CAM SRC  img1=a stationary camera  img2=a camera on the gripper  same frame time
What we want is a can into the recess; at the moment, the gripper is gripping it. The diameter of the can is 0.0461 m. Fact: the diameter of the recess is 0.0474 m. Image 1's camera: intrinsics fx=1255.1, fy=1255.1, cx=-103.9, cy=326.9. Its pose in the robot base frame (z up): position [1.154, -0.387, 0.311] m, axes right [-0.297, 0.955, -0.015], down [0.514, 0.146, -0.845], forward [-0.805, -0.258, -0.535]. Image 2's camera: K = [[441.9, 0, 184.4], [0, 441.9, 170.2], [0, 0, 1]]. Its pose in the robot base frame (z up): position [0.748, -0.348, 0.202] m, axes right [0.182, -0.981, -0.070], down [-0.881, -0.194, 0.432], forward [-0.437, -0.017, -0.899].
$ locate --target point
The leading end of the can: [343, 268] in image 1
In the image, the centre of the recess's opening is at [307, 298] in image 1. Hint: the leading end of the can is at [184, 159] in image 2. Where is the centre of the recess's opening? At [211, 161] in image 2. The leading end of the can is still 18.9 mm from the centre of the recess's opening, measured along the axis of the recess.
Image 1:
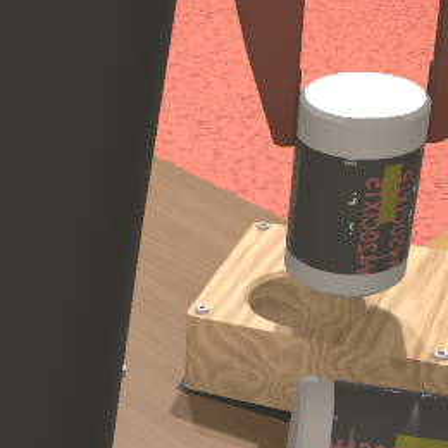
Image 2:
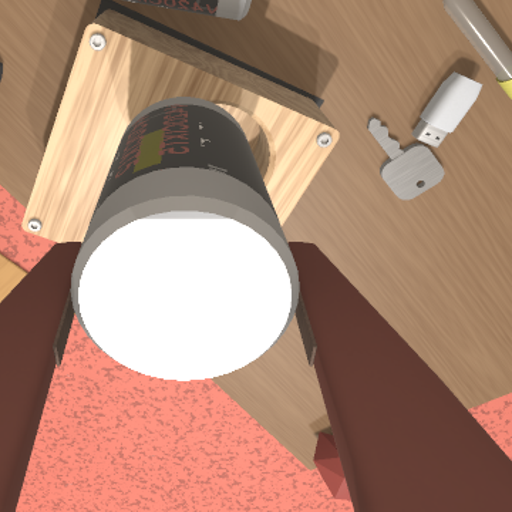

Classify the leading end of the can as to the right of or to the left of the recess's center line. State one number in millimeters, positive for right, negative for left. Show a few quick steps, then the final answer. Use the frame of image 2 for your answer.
Leading end at [184, 159], recess at [211, 161]
Gap along the axis ≈ 18.9 mm
Pushed straight in, it lands at [184, 138]
Its miss has a component of 26.1 px left
Scale that way ≈ 2.52 px/mm
Offset = 26.1 / 2.52 = 10.4 mm
=> -10.4
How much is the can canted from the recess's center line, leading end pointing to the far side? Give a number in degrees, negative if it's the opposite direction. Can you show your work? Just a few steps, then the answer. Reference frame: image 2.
If it were straight, the can would be seen about 26° from end-on
It's seen about 22° from end-on
Its tail end leans 26 - 22 = 4° to the near side, so its leading end points to the far side
=> 4
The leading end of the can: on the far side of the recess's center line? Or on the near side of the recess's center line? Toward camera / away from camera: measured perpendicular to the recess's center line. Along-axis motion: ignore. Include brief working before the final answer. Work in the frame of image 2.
Image 2: leading end at [184, 159], recess at [211, 161]
Image 1: leading end at [343, 268], recess at [307, 298]
Let g be the gap along the axis, d the offset away from image 2's camera, and s the offset to the right in image 2
s ≈ -10.4 mm
In image 2 it looks -2.0 mm out along the axis: 0.45 g + 0.89 d + 0.06 s = -2.0
In image 1 it looks 12.8 mm out along the axis: 0.88 g + 0.46 d - 0.13 s = 12.8
Solving: g = 18.8 mm, d = -11.0 mm
=> near side
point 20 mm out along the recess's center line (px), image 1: [310, 255]
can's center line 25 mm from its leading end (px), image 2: [184, 190]
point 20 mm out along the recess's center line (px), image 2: [215, 185]
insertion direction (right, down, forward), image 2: [0.00, -0.46, 0.89]
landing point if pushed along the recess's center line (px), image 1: [339, 309]
